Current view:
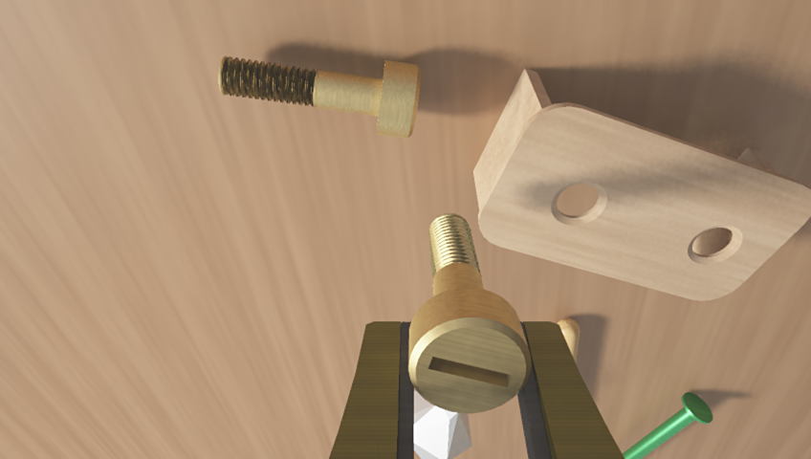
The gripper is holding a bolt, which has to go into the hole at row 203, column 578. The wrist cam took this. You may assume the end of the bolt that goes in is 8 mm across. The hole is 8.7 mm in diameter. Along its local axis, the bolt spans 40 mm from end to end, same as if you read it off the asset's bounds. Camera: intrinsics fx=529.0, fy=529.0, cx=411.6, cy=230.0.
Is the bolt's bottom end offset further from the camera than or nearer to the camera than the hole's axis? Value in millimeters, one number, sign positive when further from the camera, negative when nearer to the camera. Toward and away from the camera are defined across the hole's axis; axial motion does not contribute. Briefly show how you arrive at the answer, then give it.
Tip at (449, 231), hole at (578, 203)
Gap along the axis ≈ 10.5 mm
Pushed straight in, it lands at (446, 198)
Its miss has a component of 36.8 px nearer to the camera
Scale that way ≈ 3.86 px/mm
Offset = 36.8 / 3.86 = 9.5 mm
Answer: -9.5
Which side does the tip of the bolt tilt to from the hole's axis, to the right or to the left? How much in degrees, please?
left, 4 degrees
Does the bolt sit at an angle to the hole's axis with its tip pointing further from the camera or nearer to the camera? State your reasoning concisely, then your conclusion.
If it were straight, the bolt would be seen about 39° from end-on
It's seen about 26° from end-on
Its tail end leans 39 - 26 = 13° nearer to the camera, so its tip points further from the camera
Answer: further
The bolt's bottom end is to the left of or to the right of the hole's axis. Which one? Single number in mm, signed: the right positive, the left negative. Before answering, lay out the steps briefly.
Tip at (449, 231), hole at (578, 203)
Gap along the axis ≈ 10.5 mm
Pushed straight in, it lands at (446, 198)
Its miss has a component of 126.9 px to the left
Scale that way ≈ 4.94 px/mm
Offset = 126.9 / 4.94 = 25.7 mm
Answer: -25.7
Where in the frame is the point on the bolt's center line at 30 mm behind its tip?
(463, 325)
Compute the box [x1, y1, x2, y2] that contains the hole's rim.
[557, 186, 600, 220]
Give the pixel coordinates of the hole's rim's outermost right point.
(600, 198)
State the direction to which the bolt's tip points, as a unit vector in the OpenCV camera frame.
[0.00, -0.44, 0.90]
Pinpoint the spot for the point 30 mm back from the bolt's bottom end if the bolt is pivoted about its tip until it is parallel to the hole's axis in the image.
(460, 360)
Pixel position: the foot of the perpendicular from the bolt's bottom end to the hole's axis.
(592, 236)
